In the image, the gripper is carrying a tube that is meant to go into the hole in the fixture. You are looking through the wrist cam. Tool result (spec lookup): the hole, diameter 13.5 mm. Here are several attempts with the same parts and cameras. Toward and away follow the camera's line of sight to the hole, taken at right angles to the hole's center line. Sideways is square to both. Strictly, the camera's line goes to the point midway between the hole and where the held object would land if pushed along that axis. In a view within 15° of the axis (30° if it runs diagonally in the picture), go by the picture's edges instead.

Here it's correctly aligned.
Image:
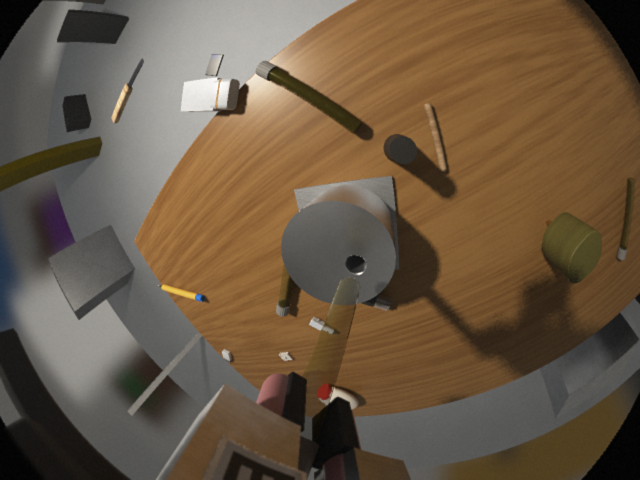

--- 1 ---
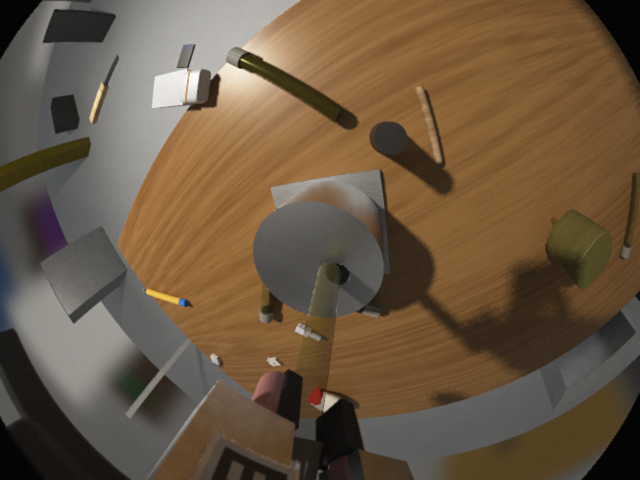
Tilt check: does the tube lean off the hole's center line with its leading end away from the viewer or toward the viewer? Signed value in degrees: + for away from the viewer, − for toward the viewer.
-3
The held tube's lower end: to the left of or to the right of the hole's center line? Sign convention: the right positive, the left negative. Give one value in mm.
-4.5
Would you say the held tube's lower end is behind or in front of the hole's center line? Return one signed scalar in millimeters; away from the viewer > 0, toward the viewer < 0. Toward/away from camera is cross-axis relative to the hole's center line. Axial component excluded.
-2.5
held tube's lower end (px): [329, 270]
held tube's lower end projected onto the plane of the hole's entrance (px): [330, 268]

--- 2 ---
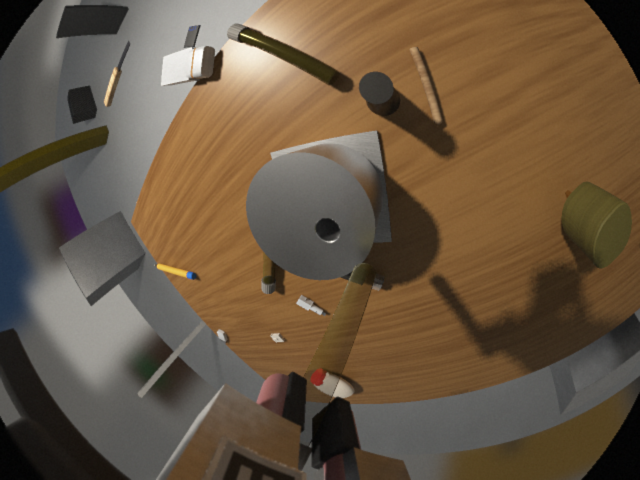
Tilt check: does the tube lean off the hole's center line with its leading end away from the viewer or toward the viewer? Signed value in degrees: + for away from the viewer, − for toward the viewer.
-6
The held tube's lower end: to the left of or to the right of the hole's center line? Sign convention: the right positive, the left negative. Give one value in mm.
26.6
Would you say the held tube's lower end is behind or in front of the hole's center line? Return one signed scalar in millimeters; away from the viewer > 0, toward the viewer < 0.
8.4
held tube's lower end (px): [365, 271]
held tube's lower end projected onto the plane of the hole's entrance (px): [367, 263]

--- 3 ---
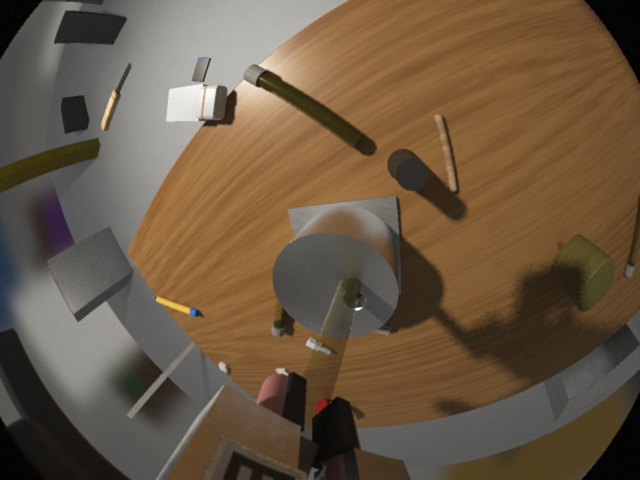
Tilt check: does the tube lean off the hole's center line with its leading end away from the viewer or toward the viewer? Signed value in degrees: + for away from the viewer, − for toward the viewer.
0
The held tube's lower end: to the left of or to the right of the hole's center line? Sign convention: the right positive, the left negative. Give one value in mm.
-4.4
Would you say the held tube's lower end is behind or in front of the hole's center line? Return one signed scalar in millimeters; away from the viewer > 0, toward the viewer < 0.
-10.3
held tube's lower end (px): [349, 285]
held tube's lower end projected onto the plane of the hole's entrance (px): [350, 284]

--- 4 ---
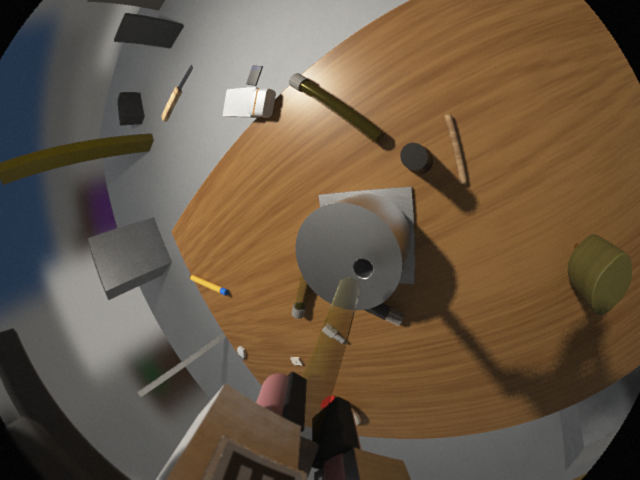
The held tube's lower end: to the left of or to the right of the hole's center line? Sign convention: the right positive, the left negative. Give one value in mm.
0.0
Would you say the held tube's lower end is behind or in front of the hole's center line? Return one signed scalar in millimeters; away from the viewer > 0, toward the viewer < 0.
-0.5
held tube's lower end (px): [349, 285]
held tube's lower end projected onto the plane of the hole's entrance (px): [363, 268]

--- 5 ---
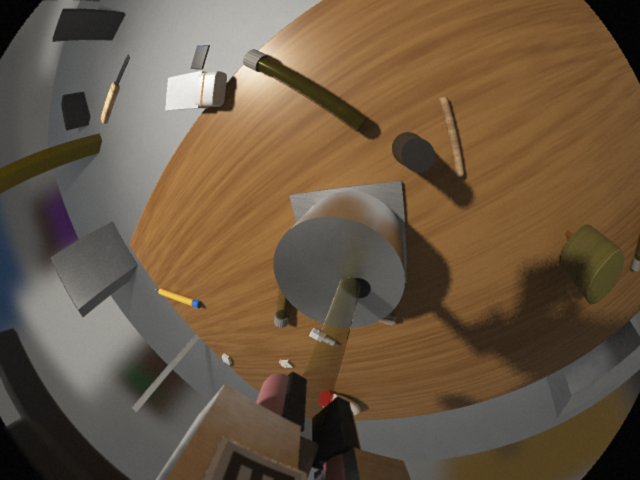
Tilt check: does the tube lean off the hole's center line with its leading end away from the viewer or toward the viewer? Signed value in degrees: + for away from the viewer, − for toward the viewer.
2
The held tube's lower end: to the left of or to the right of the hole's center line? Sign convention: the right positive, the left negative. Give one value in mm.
-4.9
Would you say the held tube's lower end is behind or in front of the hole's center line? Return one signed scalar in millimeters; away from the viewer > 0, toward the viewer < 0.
-0.8
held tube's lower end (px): [349, 285]
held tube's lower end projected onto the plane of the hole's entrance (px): [350, 284]

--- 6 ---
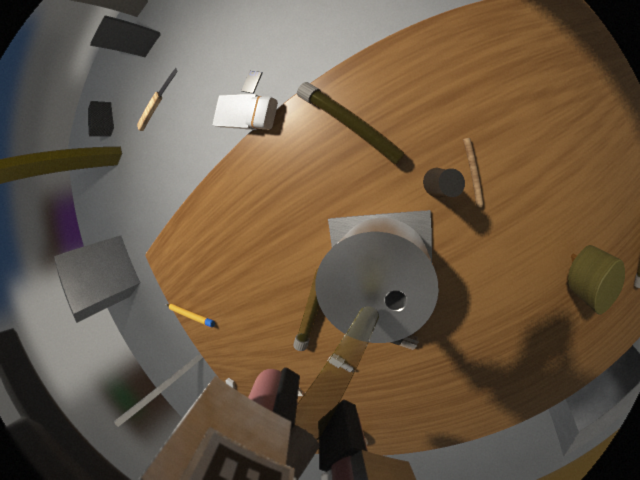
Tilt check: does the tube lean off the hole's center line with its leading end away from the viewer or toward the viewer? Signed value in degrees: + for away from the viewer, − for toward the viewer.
4
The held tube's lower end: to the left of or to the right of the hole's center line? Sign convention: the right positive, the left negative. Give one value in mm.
-14.2
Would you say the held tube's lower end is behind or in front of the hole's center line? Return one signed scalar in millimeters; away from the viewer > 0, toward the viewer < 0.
6.0
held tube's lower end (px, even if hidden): [369, 314]
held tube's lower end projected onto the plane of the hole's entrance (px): [371, 306]

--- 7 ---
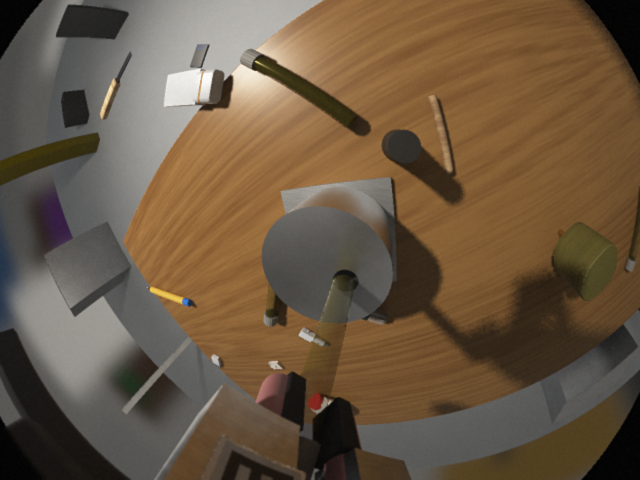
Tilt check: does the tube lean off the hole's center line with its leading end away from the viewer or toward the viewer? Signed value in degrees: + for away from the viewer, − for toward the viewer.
0
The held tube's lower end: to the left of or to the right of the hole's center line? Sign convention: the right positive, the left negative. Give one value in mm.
-0.7
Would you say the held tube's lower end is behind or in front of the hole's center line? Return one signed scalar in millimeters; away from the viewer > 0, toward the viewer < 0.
1.4
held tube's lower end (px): [343, 282]
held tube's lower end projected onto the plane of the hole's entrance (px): [344, 282]
